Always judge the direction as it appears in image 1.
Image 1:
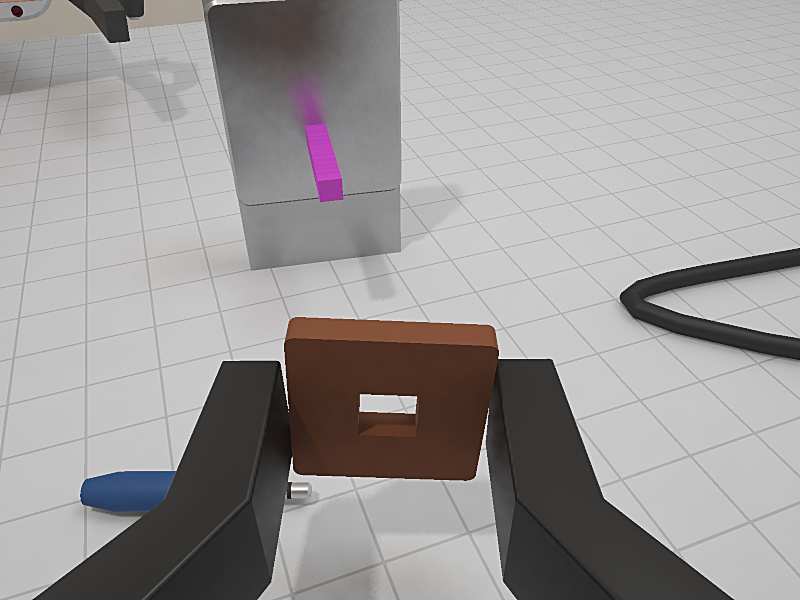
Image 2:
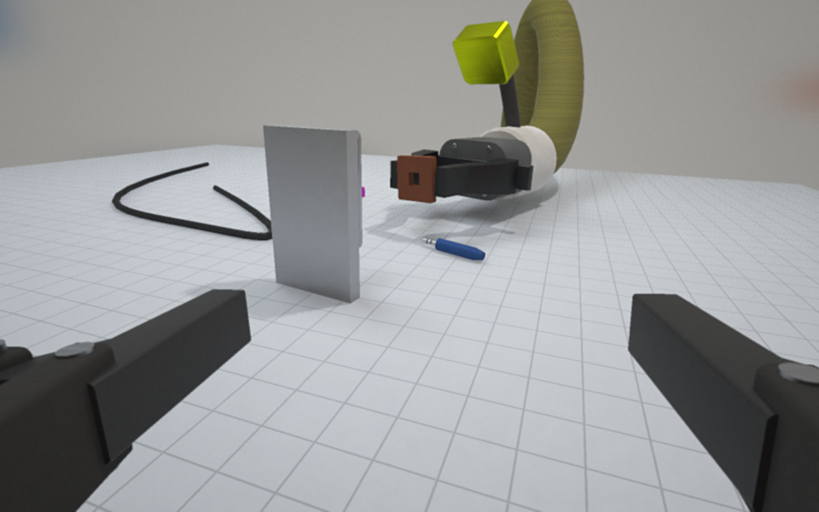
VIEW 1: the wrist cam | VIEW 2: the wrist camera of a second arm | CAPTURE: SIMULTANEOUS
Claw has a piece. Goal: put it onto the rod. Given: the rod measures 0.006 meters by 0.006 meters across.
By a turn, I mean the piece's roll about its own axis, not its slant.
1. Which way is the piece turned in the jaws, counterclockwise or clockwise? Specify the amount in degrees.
Clockwise, 3.6°
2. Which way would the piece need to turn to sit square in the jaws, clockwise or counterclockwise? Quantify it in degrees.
Counterclockwise, 3.6°
